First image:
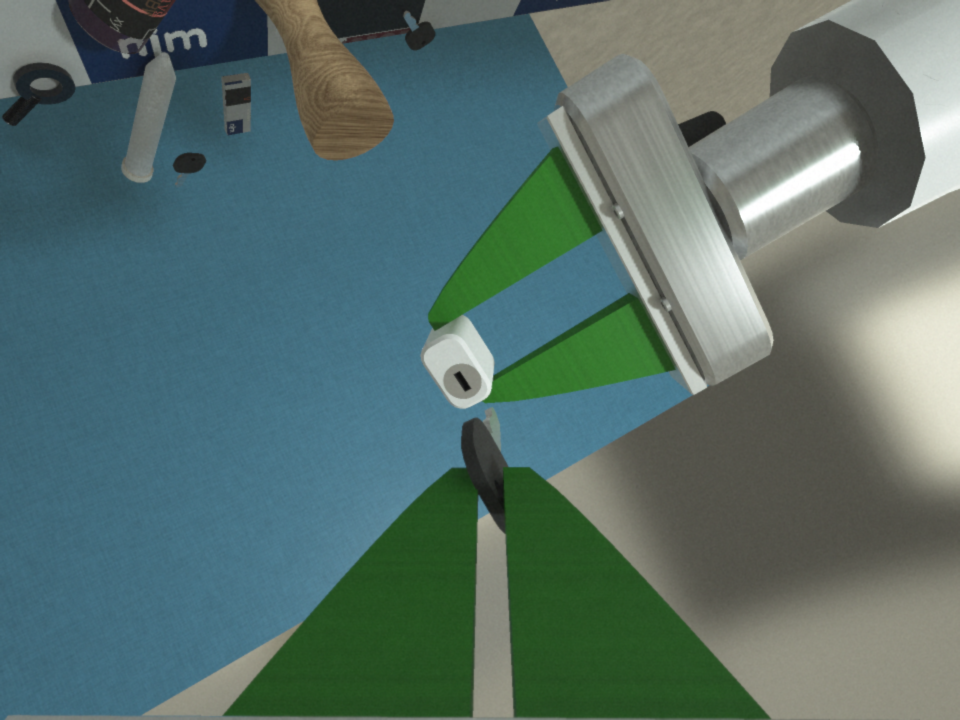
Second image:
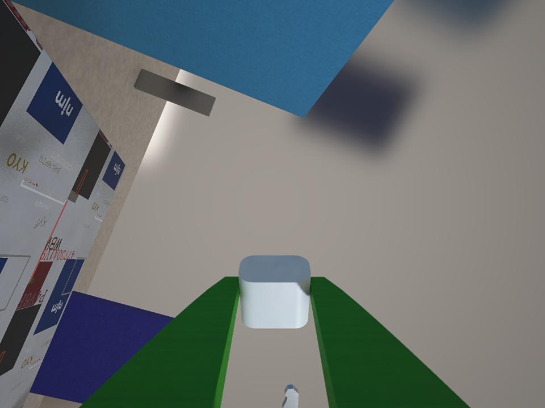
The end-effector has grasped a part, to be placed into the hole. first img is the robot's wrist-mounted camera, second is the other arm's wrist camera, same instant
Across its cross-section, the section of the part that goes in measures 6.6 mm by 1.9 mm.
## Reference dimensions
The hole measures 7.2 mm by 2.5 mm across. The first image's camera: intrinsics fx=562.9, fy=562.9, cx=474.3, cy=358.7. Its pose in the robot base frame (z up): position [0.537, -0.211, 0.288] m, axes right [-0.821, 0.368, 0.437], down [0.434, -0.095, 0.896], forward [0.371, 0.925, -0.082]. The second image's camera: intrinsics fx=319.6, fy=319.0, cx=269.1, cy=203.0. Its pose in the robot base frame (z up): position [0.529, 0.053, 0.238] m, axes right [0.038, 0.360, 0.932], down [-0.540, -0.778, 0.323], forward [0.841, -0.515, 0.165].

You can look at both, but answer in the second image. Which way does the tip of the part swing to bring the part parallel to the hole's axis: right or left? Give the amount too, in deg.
0°

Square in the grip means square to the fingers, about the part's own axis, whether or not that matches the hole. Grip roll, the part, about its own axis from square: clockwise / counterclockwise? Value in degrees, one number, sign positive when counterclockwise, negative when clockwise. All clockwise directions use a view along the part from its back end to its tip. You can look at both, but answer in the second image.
26

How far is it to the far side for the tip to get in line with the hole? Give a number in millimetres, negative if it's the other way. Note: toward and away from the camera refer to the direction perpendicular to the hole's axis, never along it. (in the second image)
10.7

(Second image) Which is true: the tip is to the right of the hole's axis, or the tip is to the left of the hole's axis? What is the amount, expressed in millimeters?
3.4 mm right

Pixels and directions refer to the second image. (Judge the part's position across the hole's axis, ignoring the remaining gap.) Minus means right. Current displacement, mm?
-3.4 mm

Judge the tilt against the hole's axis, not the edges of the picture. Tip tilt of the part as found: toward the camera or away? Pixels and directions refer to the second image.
As found, the tip is tilted 4° away from the camera.

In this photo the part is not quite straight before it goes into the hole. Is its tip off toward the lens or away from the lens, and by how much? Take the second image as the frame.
Away from the lens, 4°
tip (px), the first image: (491, 411)
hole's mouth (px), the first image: (462, 381)
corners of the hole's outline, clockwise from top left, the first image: (453, 374), (459, 370), (471, 388), (465, 392)
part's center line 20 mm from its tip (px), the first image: (491, 445)
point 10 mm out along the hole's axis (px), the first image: (459, 394)
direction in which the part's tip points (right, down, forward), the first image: [0.02, -0.33, 0.94]
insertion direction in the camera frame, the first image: [0.08, -0.37, 0.93]
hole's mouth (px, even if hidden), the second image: (283, 315)
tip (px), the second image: (290, 386)
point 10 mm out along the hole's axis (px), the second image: (283, 334)
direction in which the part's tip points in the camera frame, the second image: [-0.01, -0.93, -0.37]
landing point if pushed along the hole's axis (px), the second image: (291, 338)
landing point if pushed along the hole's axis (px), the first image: (495, 373)
